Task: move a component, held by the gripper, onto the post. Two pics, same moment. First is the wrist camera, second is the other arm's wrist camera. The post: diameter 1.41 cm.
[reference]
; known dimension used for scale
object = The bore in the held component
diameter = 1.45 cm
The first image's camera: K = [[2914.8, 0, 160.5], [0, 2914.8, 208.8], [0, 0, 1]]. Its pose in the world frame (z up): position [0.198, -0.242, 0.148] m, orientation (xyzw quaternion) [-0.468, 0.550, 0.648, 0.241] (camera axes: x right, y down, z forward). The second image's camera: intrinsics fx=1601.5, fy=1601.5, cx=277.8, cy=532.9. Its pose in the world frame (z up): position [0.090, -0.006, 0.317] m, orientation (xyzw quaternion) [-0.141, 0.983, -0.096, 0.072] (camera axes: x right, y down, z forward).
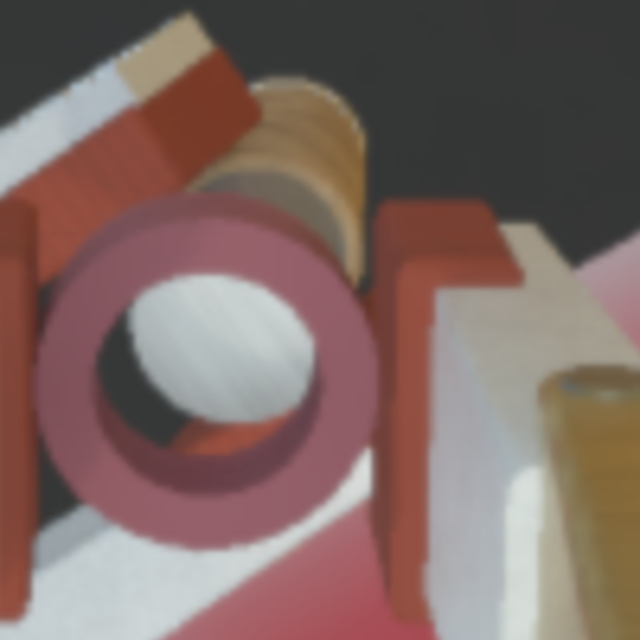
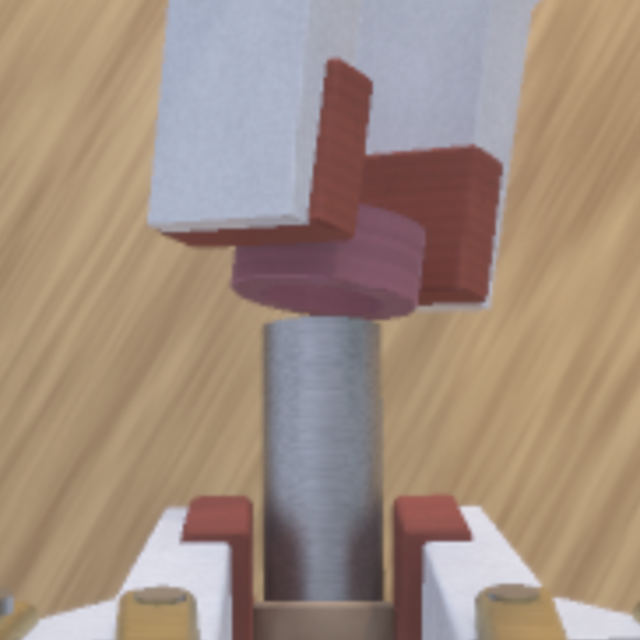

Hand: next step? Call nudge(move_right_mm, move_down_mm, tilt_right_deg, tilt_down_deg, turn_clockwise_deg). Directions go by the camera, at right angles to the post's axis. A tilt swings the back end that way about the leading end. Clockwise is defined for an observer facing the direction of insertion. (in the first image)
nudge(2.0, -1.6, -4, -6, 0)
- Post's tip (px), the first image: (236, 319)
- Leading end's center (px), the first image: (204, 350)
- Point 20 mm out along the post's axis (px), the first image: (221, 369)
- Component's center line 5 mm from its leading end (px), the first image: (205, 370)
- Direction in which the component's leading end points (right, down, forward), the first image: [-0.01, -0.21, 0.98]
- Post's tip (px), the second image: (321, 327)
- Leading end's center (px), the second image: (323, 299)
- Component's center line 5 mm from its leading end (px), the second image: (328, 257)
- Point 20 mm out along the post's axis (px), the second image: (320, 158)
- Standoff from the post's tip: 2.8 mm
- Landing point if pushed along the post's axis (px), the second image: (323, 323)
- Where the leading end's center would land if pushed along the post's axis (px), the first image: (206, 343)

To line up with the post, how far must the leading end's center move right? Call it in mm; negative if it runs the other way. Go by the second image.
-0.2

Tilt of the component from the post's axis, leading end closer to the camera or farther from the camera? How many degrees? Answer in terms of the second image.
0°
